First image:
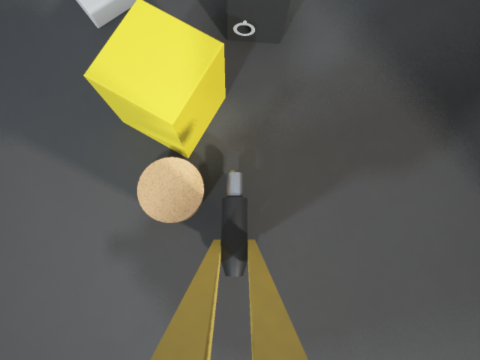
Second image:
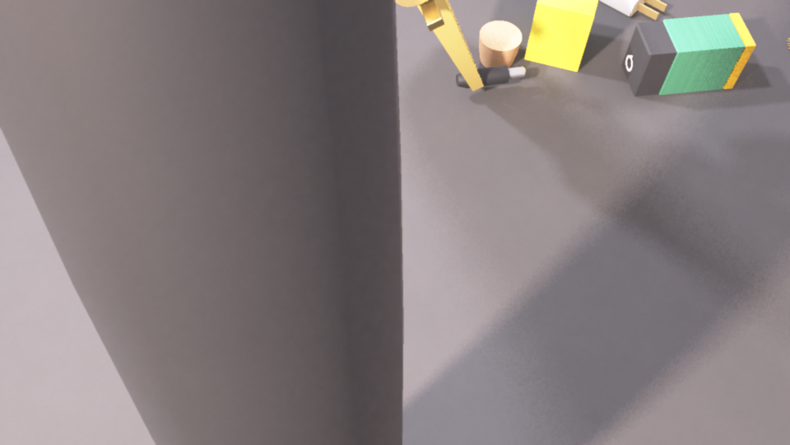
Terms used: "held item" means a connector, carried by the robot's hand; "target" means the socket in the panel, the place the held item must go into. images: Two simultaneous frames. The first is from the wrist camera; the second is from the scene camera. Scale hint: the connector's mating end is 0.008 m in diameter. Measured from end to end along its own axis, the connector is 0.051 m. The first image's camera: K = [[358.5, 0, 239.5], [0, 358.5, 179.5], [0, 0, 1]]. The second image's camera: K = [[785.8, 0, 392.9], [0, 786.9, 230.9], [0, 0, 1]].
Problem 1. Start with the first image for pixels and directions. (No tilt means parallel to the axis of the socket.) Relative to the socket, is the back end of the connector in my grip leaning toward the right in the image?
Yes
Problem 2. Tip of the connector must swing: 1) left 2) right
2
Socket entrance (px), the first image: (244, 29)
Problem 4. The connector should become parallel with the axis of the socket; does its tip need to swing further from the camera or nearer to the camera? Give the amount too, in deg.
Nearer, 1 deg
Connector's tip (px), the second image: (524, 71)
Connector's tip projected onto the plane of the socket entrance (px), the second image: (629, 62)
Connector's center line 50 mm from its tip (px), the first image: (234, 273)
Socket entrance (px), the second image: (629, 63)
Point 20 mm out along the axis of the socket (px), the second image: (603, 65)
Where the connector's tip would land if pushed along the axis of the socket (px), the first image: (244, 28)
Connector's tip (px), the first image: (234, 171)
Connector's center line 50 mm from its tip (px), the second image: (458, 80)
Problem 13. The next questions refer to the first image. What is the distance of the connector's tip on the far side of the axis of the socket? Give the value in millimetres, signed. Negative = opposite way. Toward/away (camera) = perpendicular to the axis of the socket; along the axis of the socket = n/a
-1.3
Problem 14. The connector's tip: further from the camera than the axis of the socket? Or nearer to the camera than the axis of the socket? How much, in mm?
Nearer, 1.3 mm
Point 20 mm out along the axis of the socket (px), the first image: (241, 62)
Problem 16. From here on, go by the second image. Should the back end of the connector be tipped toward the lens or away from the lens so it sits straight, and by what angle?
Away from the lens, 3°
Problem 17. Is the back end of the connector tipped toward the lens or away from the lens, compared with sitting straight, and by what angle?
Toward the lens, 3°
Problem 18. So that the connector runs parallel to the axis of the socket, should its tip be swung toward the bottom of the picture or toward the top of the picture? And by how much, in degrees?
Down, 2 deg
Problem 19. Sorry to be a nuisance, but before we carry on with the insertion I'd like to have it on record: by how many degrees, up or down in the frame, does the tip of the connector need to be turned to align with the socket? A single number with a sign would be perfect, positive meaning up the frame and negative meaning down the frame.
-2°
